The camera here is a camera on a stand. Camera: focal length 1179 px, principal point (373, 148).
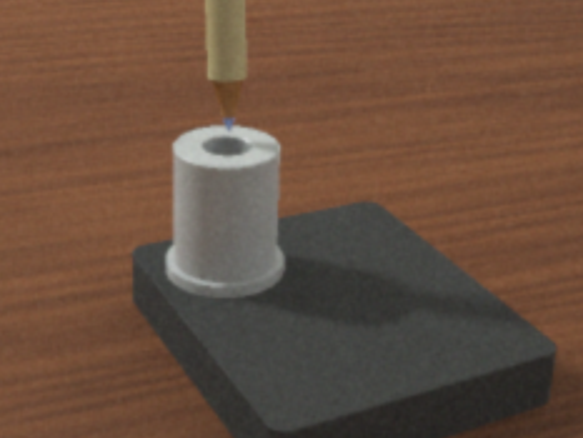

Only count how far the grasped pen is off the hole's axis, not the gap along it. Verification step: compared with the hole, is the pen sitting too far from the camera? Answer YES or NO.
YES

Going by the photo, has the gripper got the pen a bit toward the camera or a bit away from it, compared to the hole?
A bit away from the camera, 3.1 mm.

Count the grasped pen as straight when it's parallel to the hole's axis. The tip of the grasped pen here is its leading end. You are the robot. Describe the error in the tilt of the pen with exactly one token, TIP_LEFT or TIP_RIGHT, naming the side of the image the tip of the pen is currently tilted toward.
TIP_RIGHT

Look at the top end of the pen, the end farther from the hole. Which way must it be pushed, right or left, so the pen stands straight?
Right

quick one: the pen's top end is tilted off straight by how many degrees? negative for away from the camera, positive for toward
-9°

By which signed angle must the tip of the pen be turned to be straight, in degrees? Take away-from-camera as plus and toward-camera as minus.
+9°

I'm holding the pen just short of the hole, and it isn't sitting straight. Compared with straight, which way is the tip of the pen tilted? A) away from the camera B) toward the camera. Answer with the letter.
B
